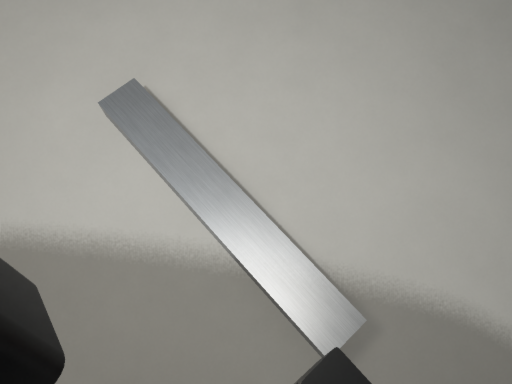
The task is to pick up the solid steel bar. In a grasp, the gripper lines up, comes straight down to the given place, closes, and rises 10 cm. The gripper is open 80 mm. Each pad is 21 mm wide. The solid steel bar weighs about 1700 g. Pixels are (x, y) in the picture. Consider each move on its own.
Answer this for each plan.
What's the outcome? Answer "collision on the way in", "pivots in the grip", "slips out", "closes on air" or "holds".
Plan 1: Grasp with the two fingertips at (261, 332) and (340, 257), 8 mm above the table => pivots in the grip
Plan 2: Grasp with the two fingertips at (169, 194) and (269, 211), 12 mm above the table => collision on the way in
